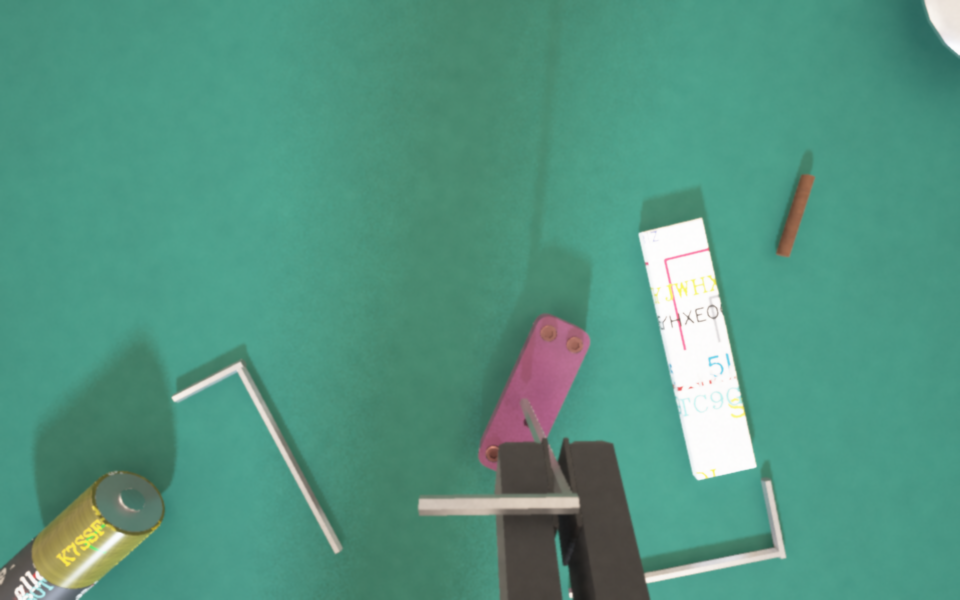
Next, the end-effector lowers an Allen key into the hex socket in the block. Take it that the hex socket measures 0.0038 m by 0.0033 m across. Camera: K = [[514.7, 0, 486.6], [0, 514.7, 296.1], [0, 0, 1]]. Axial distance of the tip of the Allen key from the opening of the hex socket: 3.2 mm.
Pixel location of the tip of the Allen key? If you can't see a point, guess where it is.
(524,402)
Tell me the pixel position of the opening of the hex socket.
(528,422)
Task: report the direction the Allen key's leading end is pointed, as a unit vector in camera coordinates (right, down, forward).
[-0.03, -0.03, 1.00]
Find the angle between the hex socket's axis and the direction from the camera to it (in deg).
17 deg
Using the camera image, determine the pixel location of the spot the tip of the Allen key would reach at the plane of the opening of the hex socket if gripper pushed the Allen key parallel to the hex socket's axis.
(524,400)
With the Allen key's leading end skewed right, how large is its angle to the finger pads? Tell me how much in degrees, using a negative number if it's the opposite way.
1
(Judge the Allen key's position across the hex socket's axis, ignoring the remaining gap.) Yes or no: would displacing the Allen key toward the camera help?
No
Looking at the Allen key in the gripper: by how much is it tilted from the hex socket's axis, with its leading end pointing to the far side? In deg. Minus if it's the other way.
1
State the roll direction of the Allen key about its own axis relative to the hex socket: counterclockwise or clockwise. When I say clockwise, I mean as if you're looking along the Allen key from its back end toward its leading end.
counterclockwise
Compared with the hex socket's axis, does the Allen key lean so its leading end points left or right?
left
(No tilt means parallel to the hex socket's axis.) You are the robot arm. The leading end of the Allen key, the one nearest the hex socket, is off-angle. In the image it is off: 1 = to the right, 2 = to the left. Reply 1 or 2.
2
